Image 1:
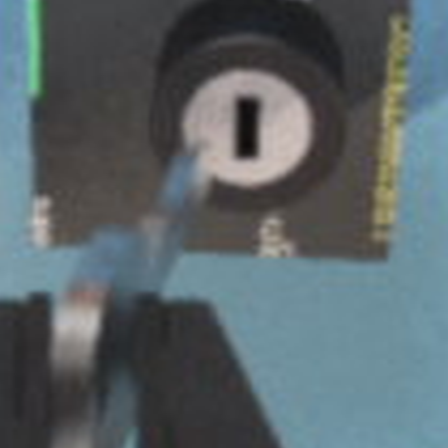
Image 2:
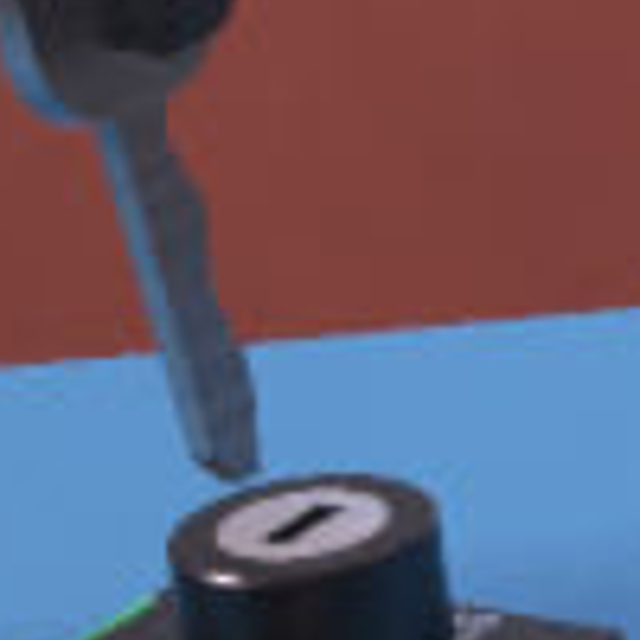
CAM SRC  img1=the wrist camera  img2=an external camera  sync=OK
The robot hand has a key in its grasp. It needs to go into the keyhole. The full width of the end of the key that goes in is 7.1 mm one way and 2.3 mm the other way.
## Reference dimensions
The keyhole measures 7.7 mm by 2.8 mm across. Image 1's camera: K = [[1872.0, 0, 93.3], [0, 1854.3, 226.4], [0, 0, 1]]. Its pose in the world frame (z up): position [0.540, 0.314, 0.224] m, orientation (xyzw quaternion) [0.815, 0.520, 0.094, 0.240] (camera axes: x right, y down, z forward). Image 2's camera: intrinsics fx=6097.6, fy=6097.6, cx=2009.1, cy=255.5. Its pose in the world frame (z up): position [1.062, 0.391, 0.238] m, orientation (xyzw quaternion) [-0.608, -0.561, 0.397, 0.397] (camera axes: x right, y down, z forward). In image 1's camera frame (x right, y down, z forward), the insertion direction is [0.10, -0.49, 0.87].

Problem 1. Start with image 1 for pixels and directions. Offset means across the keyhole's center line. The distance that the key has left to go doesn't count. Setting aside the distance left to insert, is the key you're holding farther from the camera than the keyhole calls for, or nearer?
Farther

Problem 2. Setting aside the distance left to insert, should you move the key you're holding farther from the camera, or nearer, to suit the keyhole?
Nearer

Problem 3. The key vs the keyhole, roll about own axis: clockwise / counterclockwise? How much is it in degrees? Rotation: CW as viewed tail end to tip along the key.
0°

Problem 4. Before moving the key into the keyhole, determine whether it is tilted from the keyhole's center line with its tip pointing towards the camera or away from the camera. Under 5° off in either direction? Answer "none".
none

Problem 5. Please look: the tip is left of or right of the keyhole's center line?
Left

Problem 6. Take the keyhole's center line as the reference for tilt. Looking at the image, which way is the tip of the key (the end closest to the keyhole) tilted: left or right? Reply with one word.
right

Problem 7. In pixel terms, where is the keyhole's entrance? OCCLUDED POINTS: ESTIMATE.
(247,128)

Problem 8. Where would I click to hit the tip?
(202,150)

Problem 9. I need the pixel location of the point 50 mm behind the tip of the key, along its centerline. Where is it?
(73,416)

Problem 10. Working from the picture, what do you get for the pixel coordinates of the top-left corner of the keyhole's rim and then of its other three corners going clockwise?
(234,95), (262,96), (259,161), (232,160)

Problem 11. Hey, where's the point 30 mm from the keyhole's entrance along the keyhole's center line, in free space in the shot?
(238,273)

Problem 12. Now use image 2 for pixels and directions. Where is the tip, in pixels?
(241,477)

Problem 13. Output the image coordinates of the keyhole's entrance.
(301,524)

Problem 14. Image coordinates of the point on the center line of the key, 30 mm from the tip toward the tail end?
(136,116)

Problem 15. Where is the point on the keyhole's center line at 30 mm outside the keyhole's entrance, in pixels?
(246,168)

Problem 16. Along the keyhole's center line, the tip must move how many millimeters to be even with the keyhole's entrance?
4 mm

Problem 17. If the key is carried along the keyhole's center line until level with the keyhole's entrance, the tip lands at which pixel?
(248,521)

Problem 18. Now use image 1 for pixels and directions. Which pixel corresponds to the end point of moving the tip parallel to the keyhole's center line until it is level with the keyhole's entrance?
(204,133)
